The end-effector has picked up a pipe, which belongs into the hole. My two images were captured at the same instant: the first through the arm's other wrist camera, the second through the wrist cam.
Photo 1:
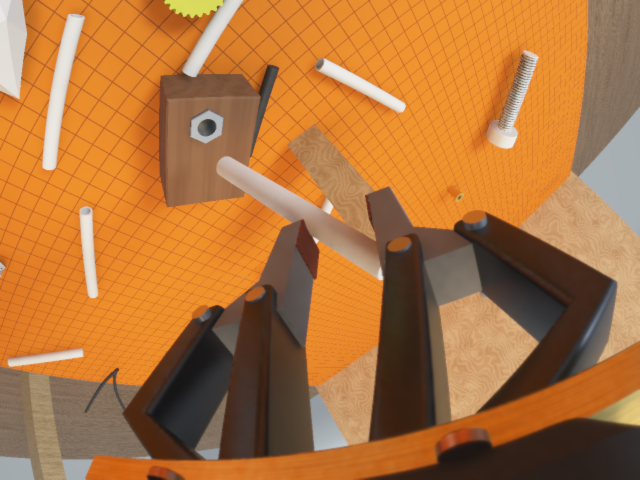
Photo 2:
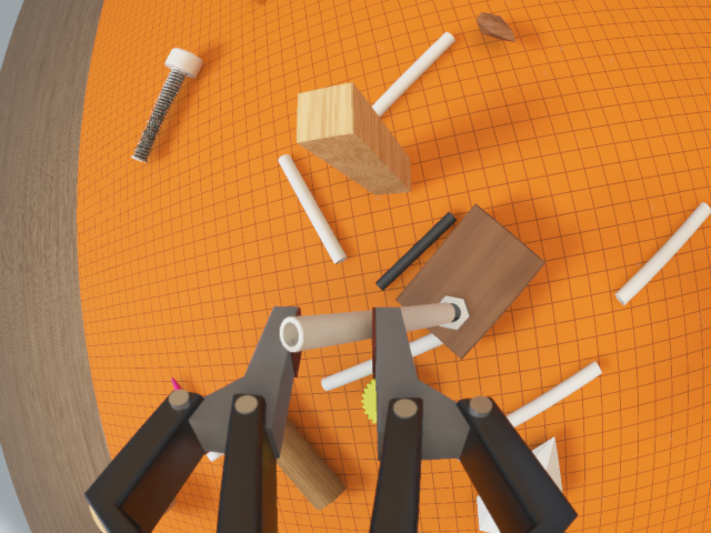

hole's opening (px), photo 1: [207, 127]
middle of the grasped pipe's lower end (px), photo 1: [225, 166]
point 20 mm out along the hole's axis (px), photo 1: [217, 149]
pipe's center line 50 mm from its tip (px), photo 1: [310, 218]
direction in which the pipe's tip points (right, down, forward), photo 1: [-0.72, -0.45, 0.53]
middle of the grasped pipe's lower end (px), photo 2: [445, 313]
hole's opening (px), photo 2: [451, 312]
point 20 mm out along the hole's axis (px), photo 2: [446, 317]
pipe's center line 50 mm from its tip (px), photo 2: [368, 324]
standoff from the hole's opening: 29 mm
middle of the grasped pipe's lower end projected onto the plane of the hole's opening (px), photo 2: [452, 307]
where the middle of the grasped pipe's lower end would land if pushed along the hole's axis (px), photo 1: [209, 131]
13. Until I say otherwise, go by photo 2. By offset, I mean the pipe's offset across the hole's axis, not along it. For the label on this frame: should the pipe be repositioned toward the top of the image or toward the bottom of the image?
Bottom
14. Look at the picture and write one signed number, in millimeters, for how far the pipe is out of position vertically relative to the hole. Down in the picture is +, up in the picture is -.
-3 mm
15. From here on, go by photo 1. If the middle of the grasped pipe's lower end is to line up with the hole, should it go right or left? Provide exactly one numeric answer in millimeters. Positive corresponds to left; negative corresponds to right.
0
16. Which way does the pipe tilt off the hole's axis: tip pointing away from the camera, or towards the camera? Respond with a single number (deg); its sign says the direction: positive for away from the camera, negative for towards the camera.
5.0
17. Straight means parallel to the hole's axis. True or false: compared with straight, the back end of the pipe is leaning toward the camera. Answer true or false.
true
